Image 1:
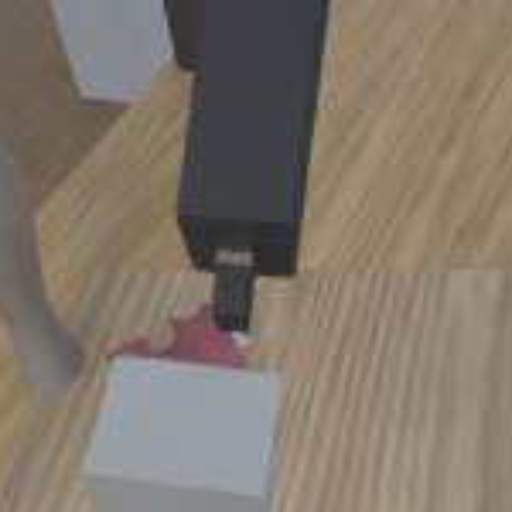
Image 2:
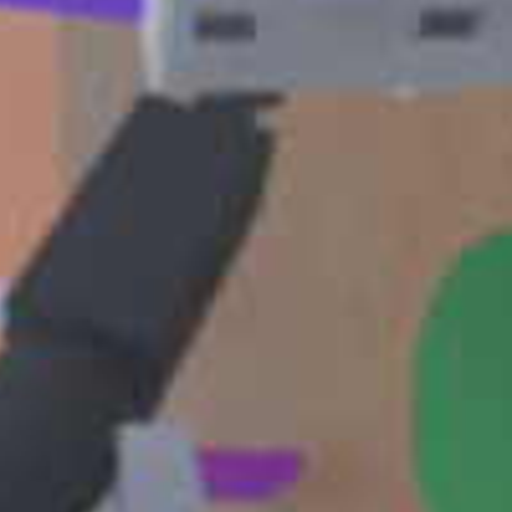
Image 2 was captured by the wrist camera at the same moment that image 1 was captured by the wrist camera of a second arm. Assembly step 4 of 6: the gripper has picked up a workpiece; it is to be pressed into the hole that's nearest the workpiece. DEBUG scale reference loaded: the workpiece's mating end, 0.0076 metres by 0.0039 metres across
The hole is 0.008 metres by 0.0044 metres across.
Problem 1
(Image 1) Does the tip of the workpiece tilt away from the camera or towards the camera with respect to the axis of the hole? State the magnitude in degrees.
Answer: Away, 25°
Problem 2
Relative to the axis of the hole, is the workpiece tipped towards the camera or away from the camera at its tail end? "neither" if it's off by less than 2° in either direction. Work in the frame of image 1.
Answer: Towards
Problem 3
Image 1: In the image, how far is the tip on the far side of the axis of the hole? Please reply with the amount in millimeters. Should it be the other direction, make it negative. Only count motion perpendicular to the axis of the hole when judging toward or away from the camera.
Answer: -1.4
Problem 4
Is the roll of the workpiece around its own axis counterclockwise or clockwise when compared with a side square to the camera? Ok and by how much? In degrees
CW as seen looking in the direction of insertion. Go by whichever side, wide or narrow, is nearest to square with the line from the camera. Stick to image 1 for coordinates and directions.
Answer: Clockwise, 7°
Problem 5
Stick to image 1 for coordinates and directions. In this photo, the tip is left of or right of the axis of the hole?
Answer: Right
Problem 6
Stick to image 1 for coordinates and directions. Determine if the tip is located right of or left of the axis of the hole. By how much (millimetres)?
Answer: Right, 4.0 mm
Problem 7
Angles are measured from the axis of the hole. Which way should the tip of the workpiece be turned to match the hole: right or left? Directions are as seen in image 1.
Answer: Left
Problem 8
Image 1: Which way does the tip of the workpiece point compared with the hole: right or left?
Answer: Right
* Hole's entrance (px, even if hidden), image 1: (178, 402)
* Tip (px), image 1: (230, 323)
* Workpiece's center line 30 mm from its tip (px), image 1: (261, 78)
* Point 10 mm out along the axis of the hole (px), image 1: (193, 335)
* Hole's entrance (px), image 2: (226, 27)
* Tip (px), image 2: (226, 110)
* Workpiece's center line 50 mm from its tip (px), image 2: (59, 392)
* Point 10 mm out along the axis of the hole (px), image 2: (234, 75)
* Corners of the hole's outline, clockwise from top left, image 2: (196, 13), (259, 12), (255, 41), (193, 41)
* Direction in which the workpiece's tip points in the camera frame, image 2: [0.43, -0.68, 0.60]
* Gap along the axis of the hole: 11.7 mm
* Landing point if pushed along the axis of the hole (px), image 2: (217, 53)
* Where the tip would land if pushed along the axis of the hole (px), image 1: (214, 403)
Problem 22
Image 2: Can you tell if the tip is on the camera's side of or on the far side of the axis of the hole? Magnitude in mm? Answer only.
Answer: Far side, 3.8 mm
